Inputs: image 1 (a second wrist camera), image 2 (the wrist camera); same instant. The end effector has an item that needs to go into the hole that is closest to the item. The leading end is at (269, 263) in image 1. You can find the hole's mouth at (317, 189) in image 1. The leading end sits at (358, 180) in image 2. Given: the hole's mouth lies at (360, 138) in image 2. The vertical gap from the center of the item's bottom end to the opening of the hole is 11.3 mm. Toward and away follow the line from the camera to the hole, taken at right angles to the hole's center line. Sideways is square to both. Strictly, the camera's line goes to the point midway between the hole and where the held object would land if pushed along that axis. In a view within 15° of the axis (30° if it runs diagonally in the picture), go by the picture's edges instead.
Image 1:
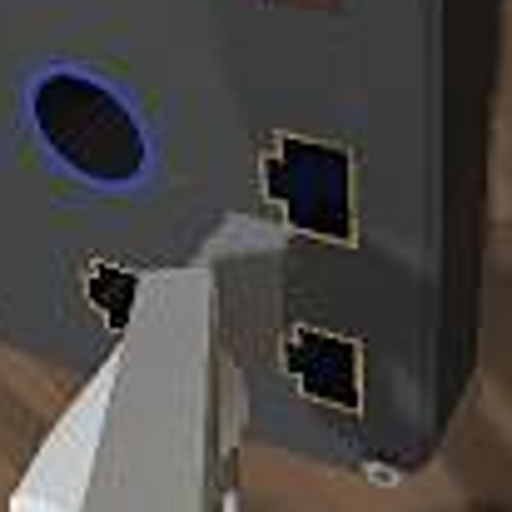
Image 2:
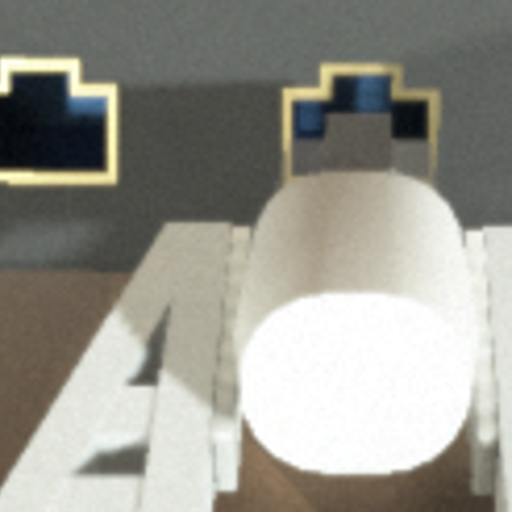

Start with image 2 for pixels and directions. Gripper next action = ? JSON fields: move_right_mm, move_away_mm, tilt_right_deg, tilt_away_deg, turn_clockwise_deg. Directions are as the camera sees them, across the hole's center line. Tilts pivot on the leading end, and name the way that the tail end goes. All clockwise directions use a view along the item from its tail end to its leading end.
{"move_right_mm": 0.1, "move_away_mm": -0.2, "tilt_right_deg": 0, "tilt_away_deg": 0, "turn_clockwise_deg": 0}
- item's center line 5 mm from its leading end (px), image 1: (245, 297)
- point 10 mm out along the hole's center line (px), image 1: (273, 253)
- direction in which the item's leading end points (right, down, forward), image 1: [0.48, -0.51, 0.71]
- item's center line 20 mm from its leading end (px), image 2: (357, 277)
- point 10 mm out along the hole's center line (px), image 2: (359, 173)
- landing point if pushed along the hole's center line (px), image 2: (359, 140)
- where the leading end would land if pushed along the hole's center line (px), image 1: (318, 190)
